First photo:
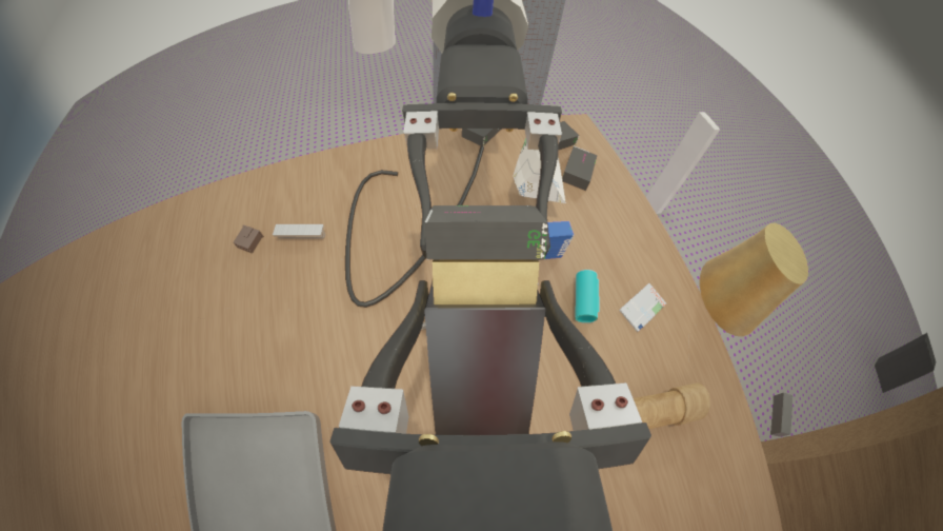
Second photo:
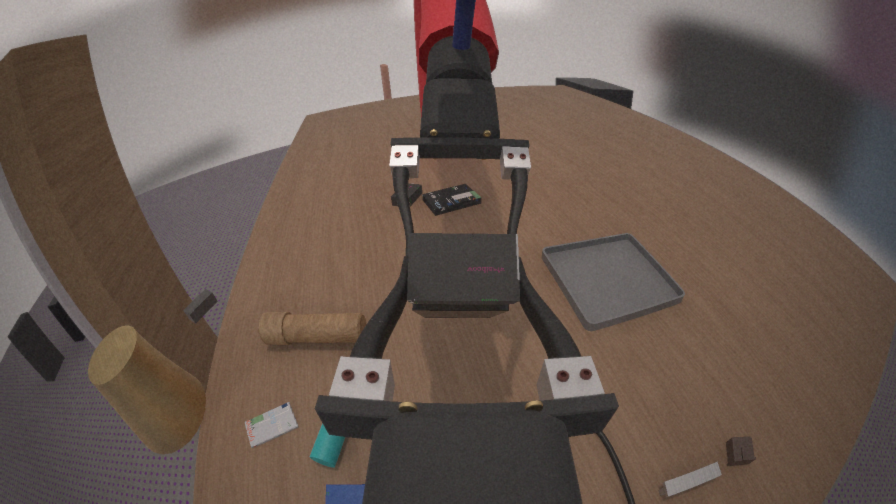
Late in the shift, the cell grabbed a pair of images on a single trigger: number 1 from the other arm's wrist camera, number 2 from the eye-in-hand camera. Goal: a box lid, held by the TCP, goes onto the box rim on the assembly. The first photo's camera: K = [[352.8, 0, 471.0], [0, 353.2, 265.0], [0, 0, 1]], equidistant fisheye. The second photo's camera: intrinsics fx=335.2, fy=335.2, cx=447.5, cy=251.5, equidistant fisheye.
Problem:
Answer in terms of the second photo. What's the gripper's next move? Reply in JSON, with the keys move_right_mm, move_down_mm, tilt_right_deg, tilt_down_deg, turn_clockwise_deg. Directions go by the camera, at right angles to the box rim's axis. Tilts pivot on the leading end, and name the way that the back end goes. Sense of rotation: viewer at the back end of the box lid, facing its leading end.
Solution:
{"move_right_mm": 0.0, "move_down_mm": -0.1, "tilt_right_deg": 0, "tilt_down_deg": 0, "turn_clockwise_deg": 0}
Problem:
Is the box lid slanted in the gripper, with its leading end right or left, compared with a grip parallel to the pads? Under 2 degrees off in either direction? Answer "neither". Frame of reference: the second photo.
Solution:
neither
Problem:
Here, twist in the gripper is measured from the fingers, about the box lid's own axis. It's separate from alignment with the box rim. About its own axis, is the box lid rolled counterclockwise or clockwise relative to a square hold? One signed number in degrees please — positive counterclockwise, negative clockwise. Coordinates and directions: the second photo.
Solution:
0
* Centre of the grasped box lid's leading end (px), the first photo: (484, 247)
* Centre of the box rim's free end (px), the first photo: (484, 251)
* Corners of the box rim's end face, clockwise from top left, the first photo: (437, 242), (529, 242), (539, 262), (432, 262)
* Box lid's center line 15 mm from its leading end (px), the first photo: (485, 215)
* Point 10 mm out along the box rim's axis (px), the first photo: (485, 230)
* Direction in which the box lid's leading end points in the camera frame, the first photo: [0.00, 0.93, 0.38]
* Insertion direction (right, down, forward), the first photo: [0.00, 0.93, 0.37]
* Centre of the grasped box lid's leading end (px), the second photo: (462, 273)
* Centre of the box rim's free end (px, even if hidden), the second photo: (462, 273)
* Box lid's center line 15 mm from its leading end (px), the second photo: (463, 267)
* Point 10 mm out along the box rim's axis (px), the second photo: (463, 269)
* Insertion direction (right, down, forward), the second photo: [0.00, 0.24, 0.97]
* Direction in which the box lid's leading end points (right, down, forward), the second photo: [0.00, 0.24, 0.97]
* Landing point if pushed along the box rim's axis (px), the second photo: (462, 273)
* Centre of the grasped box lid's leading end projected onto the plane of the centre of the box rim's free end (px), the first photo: (484, 251)
